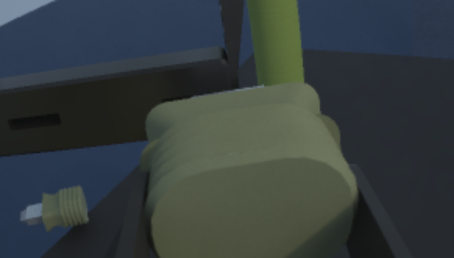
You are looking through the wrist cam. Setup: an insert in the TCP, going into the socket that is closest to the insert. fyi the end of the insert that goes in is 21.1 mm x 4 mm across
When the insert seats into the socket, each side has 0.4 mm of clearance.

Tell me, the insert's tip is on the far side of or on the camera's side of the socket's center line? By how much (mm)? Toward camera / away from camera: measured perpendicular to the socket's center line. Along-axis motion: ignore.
Camera's side, 3.2 mm
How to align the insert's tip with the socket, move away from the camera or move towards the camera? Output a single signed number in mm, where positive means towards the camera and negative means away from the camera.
-3.2
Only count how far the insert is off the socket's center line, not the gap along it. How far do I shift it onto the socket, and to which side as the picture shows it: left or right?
13.0 mm to the left
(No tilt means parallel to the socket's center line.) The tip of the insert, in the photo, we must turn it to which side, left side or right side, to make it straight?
right
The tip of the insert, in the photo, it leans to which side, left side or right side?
left
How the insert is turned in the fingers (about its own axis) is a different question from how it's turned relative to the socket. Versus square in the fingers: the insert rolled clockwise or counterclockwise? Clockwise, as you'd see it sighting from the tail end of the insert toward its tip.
Counterclockwise
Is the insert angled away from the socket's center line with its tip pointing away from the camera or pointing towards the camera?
Towards
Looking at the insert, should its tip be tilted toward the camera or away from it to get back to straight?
away
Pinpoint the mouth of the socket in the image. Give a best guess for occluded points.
(191, 101)
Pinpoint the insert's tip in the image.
(227, 94)
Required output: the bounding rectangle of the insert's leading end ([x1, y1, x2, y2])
[203, 87, 250, 102]
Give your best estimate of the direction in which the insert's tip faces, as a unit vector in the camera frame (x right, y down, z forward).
[0.01, -0.36, 0.93]
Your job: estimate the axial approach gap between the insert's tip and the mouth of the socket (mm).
3.5 mm
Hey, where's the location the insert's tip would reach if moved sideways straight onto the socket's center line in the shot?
(191, 105)
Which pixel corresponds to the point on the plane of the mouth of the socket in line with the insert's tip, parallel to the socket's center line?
(227, 91)
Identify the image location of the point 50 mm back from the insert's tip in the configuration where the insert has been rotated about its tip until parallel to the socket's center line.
(236, 161)
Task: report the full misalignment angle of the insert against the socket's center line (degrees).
3 degrees
